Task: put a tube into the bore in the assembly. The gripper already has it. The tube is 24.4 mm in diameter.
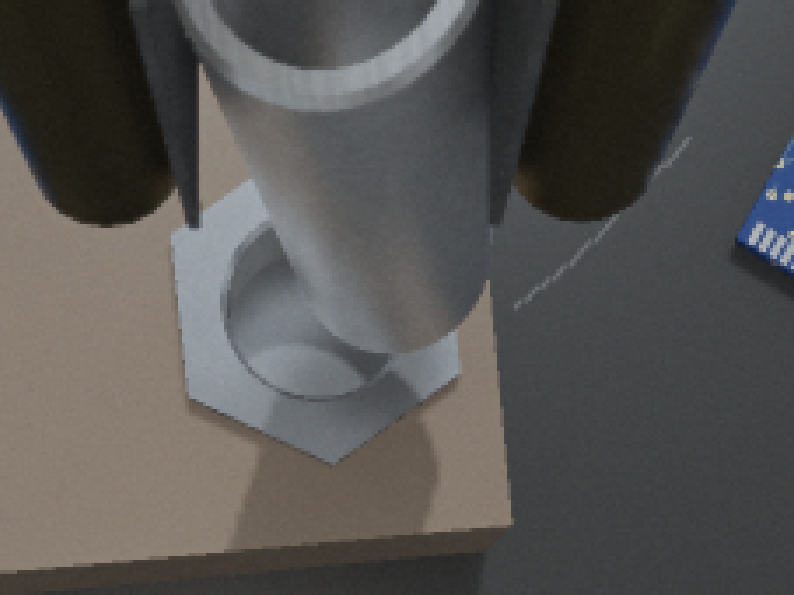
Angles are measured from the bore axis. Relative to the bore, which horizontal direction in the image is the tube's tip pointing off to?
Right
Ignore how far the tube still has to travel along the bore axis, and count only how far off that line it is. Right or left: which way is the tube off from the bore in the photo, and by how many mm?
Right, 8 mm
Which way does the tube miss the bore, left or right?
right
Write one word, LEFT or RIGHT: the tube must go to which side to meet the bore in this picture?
LEFT
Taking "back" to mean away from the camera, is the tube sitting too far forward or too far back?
too far back
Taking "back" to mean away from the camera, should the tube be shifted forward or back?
forward
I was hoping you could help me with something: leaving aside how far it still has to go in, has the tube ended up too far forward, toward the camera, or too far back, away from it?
back
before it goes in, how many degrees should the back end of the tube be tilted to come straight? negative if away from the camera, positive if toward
-6°
